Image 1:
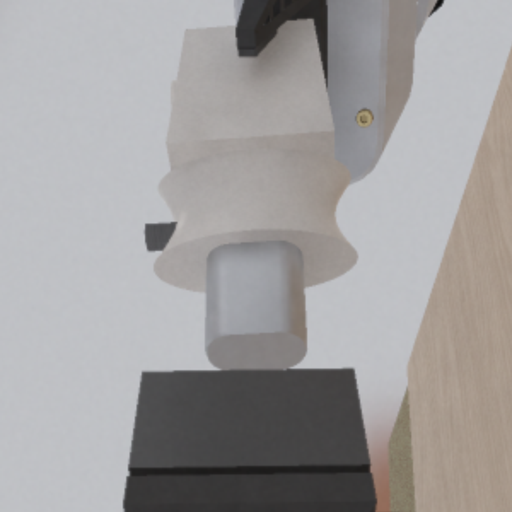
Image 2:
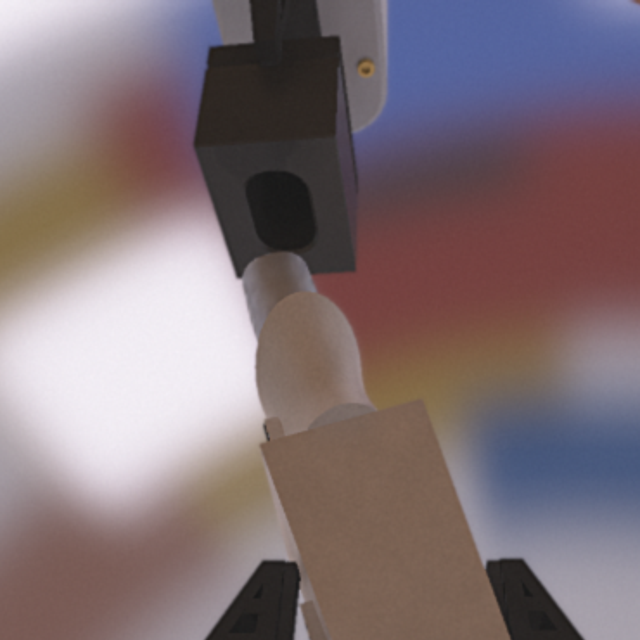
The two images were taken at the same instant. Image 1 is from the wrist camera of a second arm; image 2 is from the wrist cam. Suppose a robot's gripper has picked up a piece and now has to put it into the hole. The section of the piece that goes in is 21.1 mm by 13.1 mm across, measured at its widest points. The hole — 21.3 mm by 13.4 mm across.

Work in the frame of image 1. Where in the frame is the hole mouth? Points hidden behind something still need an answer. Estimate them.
(248, 431)

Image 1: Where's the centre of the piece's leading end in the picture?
(256, 352)

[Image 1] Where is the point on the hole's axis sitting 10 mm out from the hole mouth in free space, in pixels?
(248, 398)

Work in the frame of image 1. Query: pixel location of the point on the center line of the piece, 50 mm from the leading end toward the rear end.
(253, 179)

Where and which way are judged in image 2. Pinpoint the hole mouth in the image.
(281, 215)

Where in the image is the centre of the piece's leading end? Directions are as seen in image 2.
(277, 292)

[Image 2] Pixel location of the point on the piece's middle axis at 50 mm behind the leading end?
(351, 493)

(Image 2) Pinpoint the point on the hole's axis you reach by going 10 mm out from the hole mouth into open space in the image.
(278, 248)

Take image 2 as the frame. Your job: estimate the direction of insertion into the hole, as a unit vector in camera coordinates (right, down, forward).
[0.00, -0.88, 0.48]

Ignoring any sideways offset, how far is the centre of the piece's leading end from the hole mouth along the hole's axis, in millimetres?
24.1 mm

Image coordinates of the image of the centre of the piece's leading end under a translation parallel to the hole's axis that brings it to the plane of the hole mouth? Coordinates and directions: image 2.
(283, 208)

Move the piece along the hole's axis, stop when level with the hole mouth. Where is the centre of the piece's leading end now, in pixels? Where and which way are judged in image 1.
(258, 428)

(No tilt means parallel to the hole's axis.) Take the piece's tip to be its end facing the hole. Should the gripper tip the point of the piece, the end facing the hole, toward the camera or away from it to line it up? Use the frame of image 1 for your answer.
Toward the camera

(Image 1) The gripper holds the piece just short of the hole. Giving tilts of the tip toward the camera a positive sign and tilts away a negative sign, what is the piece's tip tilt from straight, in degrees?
-18°

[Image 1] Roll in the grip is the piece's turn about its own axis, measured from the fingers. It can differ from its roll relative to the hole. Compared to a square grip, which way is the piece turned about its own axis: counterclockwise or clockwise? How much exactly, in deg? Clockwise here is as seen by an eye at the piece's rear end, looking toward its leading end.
0 degrees

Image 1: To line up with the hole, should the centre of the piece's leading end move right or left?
left

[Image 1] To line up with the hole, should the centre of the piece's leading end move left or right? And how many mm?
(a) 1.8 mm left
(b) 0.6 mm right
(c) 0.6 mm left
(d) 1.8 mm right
a

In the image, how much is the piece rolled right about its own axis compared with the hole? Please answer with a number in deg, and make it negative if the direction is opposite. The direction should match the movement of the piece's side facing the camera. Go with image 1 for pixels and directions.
-4

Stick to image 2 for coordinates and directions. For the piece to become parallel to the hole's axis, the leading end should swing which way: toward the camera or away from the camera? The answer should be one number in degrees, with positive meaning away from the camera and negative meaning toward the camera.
-5

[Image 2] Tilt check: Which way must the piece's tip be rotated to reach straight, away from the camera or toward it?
The tip must be rotated 5° toward the camera.
